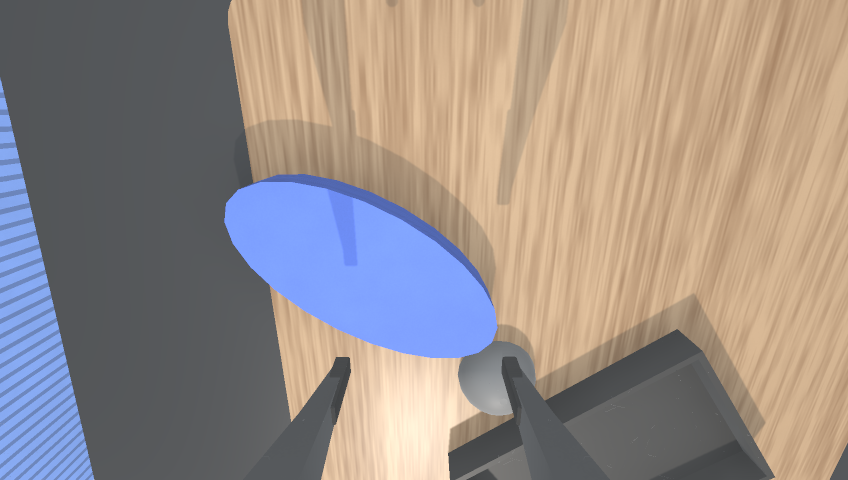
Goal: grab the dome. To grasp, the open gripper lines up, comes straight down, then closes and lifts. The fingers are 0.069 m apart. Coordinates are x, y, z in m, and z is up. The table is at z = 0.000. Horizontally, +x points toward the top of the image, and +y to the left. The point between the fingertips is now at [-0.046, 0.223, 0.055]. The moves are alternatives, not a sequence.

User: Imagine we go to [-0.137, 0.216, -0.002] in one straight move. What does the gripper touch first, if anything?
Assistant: The dome

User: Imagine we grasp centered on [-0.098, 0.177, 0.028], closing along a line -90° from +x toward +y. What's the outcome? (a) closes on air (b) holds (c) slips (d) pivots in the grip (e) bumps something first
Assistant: a

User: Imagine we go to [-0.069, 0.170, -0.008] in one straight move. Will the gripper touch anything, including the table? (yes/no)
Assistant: yes

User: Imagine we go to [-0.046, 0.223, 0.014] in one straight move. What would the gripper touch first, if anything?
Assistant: The oval block
